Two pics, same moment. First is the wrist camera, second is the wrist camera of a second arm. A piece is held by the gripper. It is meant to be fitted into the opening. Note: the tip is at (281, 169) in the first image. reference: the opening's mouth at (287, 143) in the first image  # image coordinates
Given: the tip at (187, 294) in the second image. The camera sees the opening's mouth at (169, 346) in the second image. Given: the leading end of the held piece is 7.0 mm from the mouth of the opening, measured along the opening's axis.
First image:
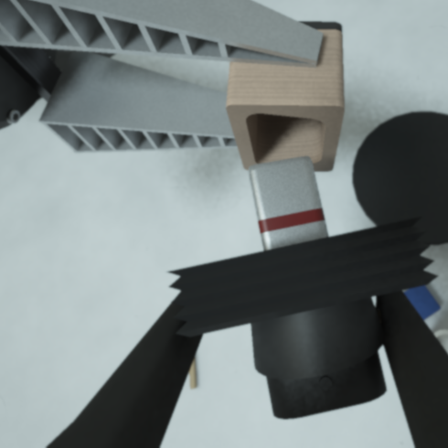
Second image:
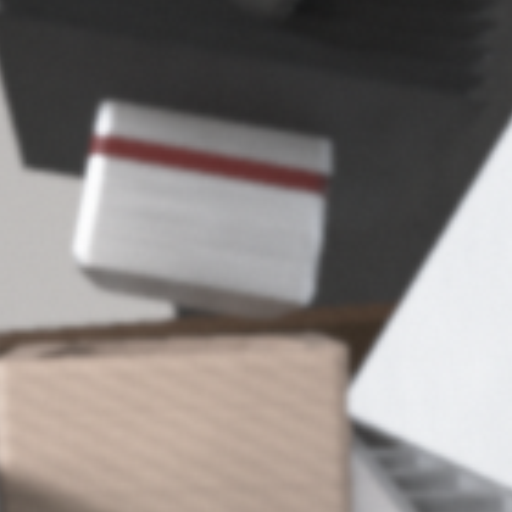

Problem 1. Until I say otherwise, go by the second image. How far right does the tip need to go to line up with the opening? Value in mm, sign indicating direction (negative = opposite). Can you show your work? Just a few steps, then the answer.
Tip at (187, 294), opening at (169, 346)
Gap along the axis ≈ 7.0 mm
Pushed straight in, it lands at (189, 346)
Its miss has a component of 19.7 px right
Scale that way ≈ 7.39 px/mm
Offset = 19.7 / 7.39 = 2.7 mm
Answer: -2.7
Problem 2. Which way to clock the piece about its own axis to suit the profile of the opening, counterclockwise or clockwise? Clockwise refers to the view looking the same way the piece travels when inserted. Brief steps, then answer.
Across its tip, its midline runs from (79, 276) to (294, 313)
Matched to the opening, that would run from (79, 276) to (295, 312)
So it's rolled about 2° counterclockwise
Answer: Clockwise
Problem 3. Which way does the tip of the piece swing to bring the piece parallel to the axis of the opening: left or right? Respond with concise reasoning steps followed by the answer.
Tip at (187, 294)
30 mm back along its center line: (221, 87)
If it were straight, that would be at (178, 70)
The difference has a component of 44.3 px right
At about 7.31 px/mm, that's 44.3 / 7.31 = 6.1 mm
Its back end leans asin(6.1 / 30) = 12° that way, so its tip points left
Answer: Right
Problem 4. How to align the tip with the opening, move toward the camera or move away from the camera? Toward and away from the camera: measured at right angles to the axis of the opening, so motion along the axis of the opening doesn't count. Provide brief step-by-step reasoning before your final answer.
The second image: tip at (187, 294), opening at (169, 346)
The first image: tip at (281, 169), opening at (287, 143)
Let g be the gap along the axis, d the offset away from the second image's camera, and s the offset to the right in the second image
s ≈ 2.7 mm
In the second image it looks 6.9 mm out along the axis: 1.0 g + 0.08 d = 6.9
In the first image it looks -1.3 mm across the axis (right is positive): 1.0 d + 0.02 s = -1.3
Solving: g = 7.0 mm, d = -1.4 mm
Answer: Away
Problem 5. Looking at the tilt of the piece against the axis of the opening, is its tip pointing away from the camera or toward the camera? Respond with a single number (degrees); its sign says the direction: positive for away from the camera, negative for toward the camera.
-13
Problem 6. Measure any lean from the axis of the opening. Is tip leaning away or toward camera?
toward
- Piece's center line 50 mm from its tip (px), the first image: (319, 346)
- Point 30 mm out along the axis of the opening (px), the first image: (284, 246)
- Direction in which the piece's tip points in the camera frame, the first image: [-0.21, -0.96, 0.17]
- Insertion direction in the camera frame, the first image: [0.01, -0.93, 0.37]
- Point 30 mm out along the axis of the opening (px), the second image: (160, 125)
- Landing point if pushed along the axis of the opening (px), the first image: (282, 147)
